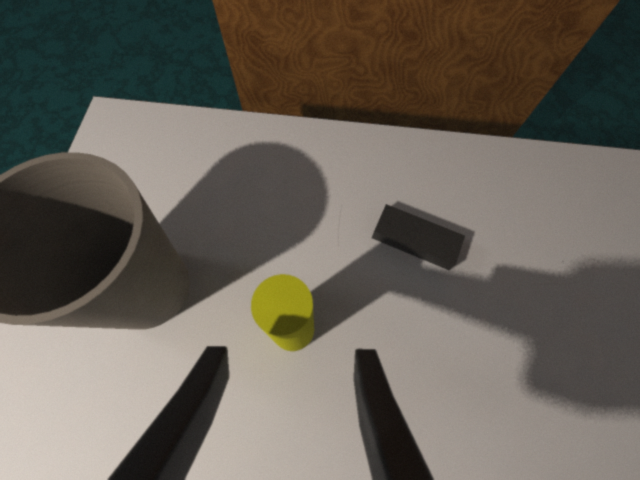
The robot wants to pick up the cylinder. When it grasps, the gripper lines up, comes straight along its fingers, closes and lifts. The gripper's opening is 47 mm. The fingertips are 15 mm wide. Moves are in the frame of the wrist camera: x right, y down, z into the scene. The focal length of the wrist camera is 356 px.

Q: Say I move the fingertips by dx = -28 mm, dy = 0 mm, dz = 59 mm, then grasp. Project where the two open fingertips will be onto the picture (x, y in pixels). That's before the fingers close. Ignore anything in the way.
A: [204, 325] and [290, 327]

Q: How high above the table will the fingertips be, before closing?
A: 46 mm

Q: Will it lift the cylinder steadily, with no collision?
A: No

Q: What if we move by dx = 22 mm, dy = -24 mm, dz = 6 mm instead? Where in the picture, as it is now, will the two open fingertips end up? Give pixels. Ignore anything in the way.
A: [288, 295] and [408, 297]

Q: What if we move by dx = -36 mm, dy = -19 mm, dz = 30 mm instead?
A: [166, 299] and [268, 301]

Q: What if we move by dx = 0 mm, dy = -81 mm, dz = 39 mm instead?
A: [249, 168] and [346, 169]

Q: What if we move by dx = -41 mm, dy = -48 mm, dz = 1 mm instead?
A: [121, 233] and [245, 236]

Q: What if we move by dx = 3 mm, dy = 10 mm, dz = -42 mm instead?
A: [199, 459] and [382, 463]

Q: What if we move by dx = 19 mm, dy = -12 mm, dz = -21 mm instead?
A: [271, 348] and [420, 351]

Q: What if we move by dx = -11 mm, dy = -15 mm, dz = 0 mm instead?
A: [200, 322] and [326, 325]

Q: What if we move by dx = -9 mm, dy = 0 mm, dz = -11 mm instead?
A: [195, 374] and [332, 376]
